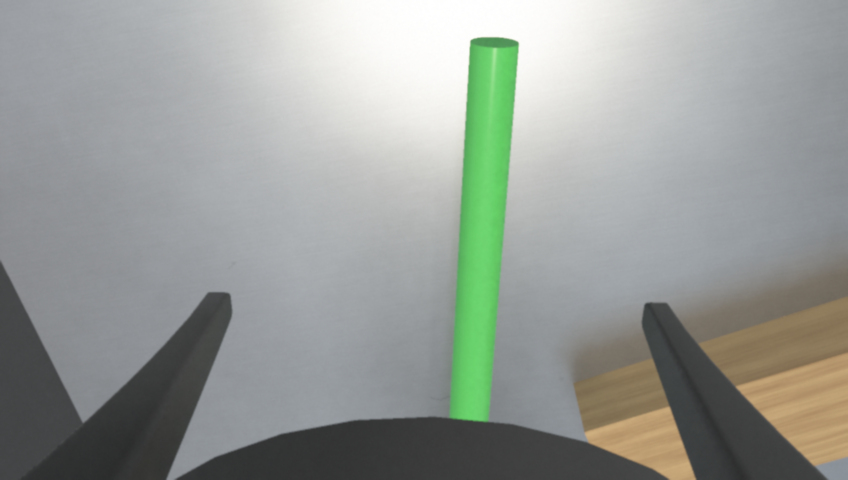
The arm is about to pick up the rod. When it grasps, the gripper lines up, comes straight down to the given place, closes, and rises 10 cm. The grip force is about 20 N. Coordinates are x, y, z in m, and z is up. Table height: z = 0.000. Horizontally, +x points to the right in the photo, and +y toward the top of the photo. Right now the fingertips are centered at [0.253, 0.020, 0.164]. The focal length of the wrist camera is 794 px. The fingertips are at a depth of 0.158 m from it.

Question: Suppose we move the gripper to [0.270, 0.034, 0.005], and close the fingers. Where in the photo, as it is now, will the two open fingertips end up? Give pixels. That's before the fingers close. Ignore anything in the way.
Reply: [375, 46] and [597, 50]

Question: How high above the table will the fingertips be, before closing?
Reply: 0.005 m

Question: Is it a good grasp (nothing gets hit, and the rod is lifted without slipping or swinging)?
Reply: Yes
